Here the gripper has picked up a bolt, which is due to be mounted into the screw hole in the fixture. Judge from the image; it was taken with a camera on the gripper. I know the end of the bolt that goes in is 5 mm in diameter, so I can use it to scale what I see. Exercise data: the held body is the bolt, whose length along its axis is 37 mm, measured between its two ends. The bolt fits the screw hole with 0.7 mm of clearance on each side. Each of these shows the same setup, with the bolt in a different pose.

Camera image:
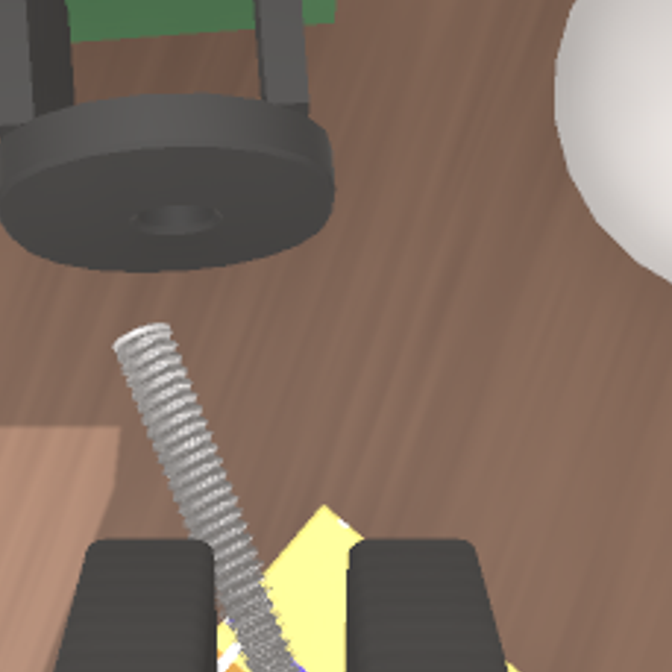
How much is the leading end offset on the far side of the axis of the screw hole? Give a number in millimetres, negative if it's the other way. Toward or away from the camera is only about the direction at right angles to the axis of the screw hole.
-0.5

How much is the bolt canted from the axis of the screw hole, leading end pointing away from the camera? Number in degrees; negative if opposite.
2.5

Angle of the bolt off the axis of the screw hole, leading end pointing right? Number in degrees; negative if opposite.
-17.2

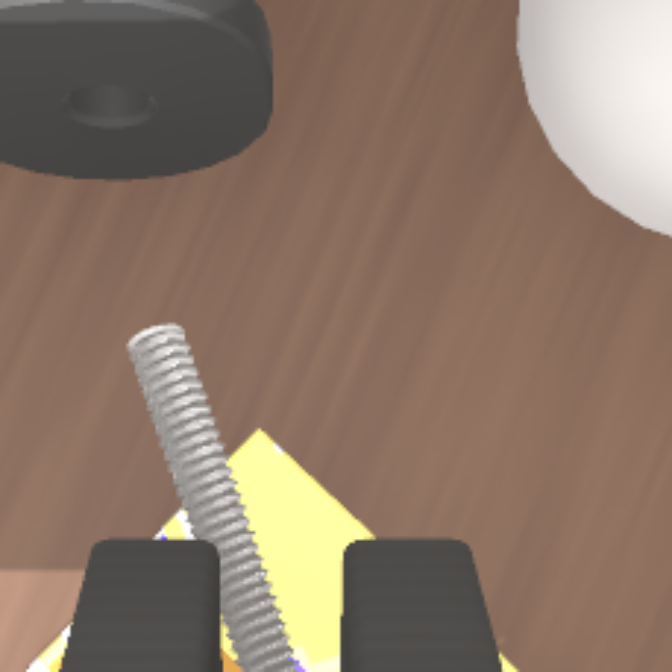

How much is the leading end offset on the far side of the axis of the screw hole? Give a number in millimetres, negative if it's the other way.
6.5

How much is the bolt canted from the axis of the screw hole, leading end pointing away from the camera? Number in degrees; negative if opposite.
7.4

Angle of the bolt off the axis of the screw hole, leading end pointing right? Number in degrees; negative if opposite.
-16.8

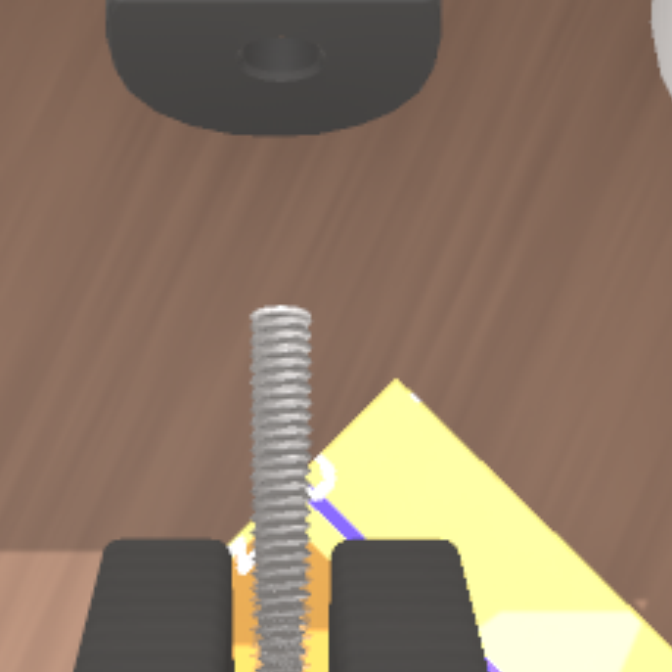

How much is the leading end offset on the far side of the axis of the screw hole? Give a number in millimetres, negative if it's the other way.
0.0

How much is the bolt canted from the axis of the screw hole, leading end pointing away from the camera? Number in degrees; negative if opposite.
0.0

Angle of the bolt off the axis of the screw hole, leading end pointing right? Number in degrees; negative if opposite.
0.0

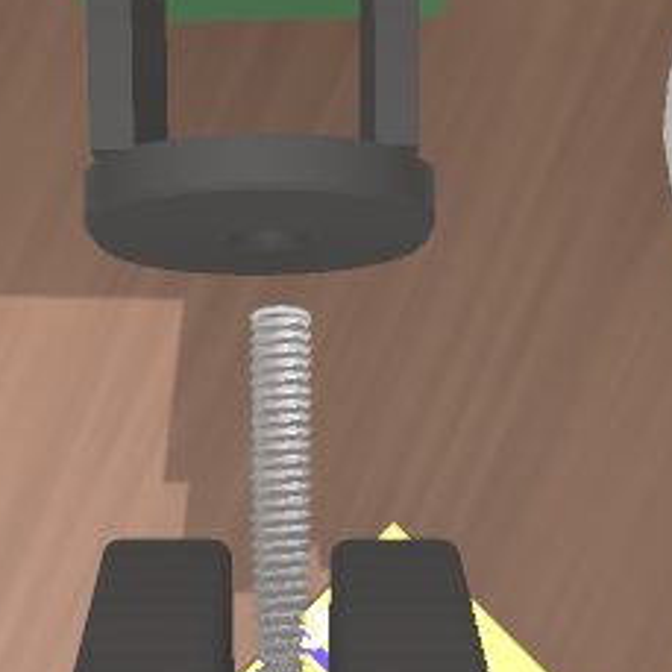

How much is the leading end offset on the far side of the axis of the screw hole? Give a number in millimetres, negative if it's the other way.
2.8

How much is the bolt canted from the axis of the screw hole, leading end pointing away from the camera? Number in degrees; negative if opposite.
7.9

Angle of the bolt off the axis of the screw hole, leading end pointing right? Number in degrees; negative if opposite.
0.7

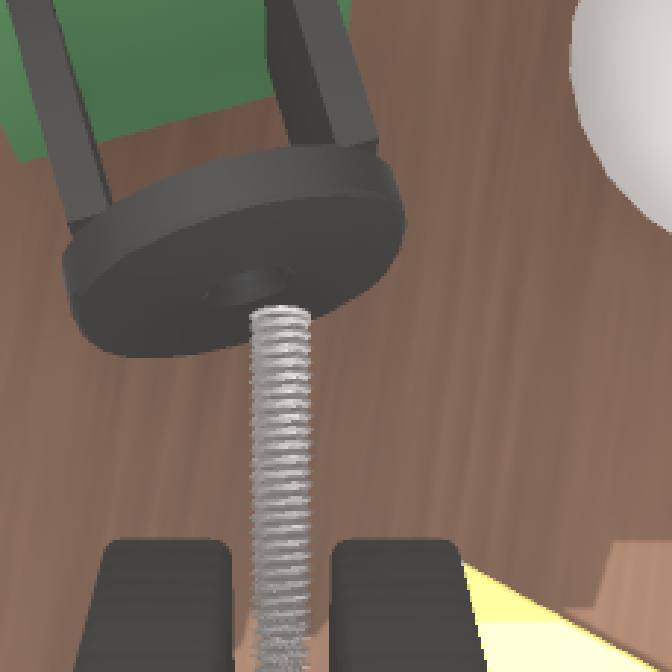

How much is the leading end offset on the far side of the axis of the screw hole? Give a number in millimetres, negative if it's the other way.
2.0

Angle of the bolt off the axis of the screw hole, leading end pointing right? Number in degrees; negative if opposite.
15.7

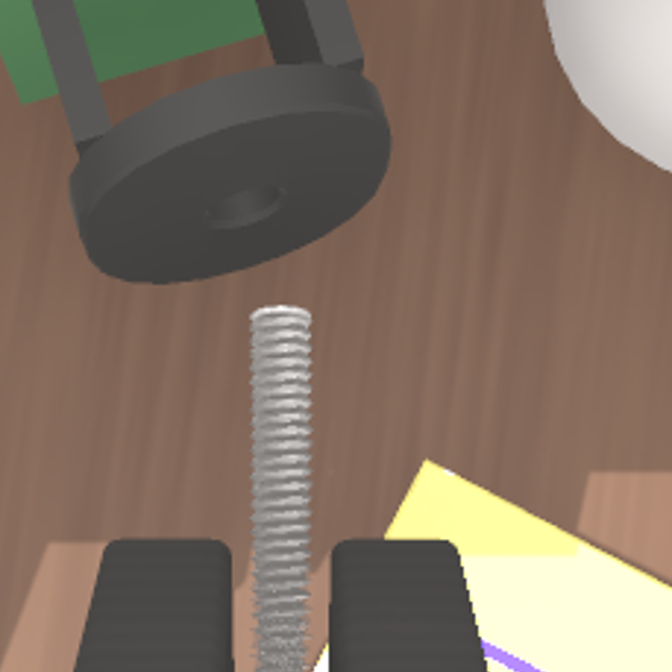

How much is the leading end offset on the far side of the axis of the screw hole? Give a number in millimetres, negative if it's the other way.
-3.8

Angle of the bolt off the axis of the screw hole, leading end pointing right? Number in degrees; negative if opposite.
17.0

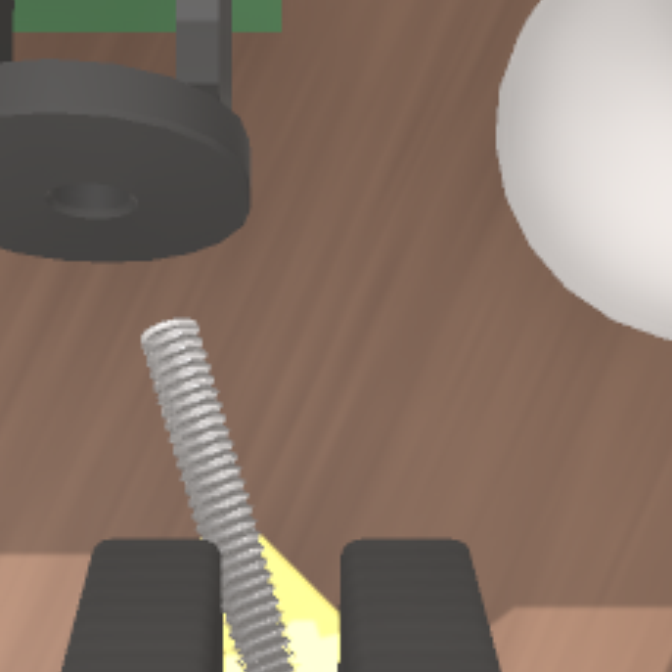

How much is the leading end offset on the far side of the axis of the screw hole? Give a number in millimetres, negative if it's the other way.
1.7

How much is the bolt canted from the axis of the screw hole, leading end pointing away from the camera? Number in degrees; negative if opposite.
4.7

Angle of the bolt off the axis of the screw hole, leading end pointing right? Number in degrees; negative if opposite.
-16.2

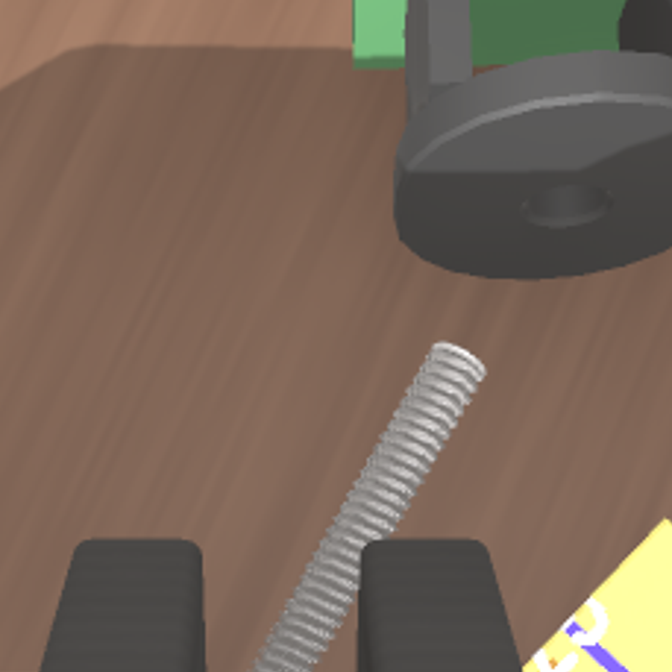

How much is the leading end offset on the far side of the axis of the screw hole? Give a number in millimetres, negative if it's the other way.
0.6

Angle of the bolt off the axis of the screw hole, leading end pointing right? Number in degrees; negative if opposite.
30.4
